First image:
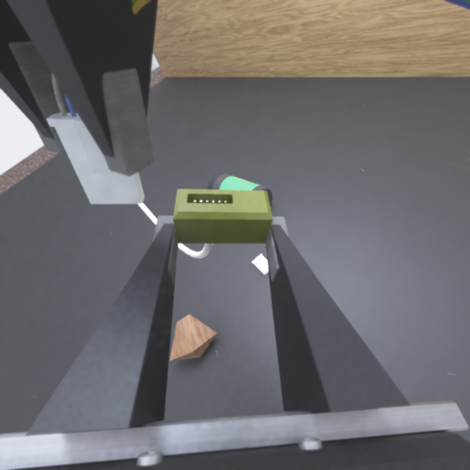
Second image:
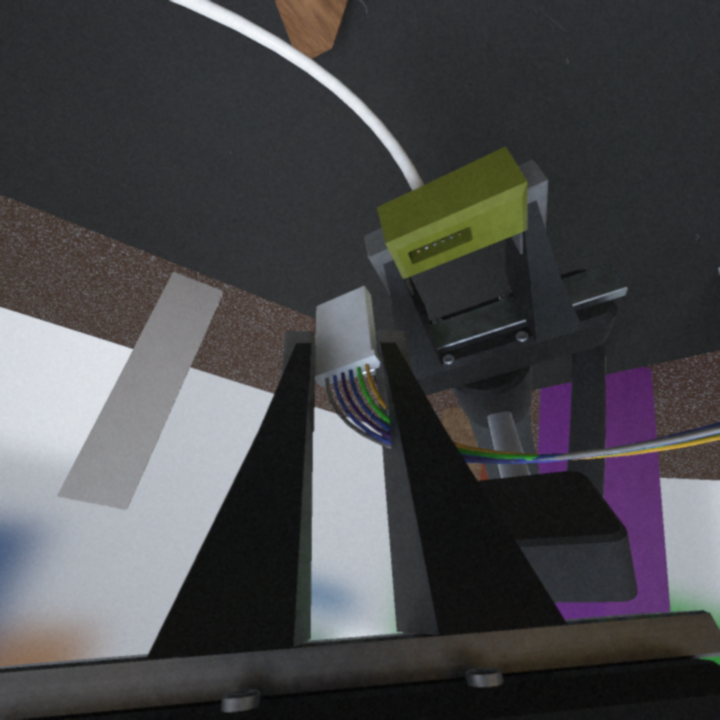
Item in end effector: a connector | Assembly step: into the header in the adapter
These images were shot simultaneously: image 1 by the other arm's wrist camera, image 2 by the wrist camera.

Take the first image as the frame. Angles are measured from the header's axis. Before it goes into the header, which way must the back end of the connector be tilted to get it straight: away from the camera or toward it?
The back end must be tilted 8.3° toward the camera.

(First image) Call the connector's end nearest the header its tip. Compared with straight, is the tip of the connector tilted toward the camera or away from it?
The tip is tilted 8.3° toward the camera.

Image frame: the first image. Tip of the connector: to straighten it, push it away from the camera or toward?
Away

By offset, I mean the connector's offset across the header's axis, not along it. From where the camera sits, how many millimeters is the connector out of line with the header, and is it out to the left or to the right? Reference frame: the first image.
33.8 mm, to the left

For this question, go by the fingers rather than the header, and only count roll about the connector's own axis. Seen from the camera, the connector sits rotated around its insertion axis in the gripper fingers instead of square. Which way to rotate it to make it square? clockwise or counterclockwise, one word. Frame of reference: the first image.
clockwise

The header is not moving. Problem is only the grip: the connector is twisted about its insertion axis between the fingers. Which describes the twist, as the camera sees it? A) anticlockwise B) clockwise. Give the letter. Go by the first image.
A

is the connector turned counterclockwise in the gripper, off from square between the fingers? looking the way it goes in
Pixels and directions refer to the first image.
yes
